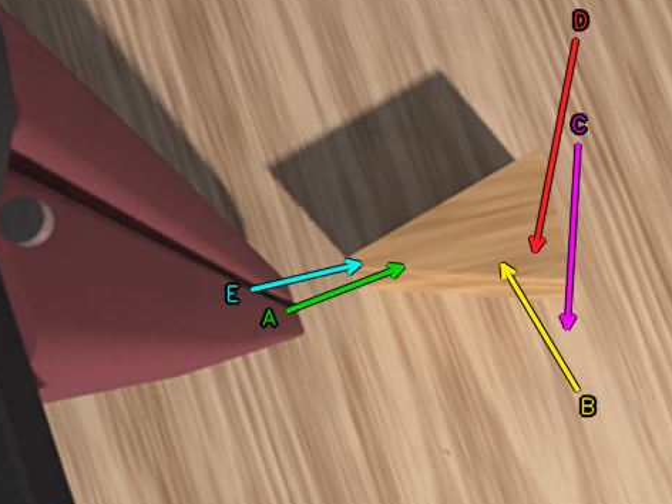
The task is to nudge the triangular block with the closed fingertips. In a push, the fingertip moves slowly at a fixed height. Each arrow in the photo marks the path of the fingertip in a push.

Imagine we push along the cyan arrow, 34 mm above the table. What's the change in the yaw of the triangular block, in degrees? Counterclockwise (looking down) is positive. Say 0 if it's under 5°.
0
